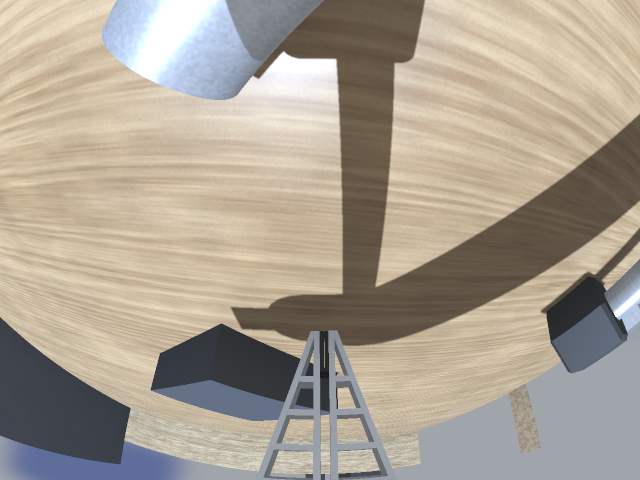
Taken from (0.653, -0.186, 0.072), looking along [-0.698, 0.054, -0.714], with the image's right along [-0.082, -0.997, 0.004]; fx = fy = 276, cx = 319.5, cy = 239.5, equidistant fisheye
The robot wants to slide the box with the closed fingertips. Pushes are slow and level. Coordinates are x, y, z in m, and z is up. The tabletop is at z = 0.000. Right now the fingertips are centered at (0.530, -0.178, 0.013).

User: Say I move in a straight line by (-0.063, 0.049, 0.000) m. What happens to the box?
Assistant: It slides along with almost no turn.

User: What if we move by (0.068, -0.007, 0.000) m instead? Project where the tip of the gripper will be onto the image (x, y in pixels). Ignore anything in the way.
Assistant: (332, 230)

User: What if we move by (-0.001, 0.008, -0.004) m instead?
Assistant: (308, 329)

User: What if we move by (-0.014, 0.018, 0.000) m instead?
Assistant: (291, 347)
